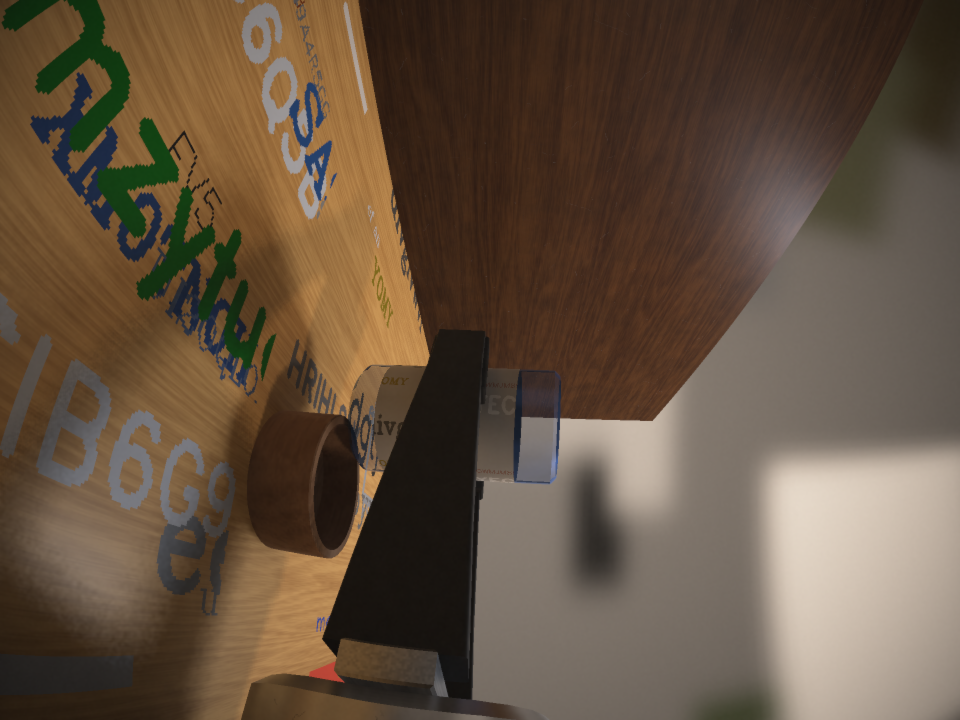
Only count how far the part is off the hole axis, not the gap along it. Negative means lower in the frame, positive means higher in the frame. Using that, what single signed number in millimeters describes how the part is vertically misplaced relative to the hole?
+25 mm
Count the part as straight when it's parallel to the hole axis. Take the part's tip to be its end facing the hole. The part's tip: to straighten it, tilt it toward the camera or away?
Toward, by 6.1°.
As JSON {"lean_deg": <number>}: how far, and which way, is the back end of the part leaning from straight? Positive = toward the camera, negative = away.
{"lean_deg": 6.1}
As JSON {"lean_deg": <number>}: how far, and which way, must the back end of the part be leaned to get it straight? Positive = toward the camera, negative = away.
{"lean_deg": -6.1}
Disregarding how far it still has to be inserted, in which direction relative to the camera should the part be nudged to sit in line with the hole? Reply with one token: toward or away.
toward
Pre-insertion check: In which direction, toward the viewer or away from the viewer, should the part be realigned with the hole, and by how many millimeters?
Toward the viewer, 18 mm
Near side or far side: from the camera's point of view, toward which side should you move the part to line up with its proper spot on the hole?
Near side
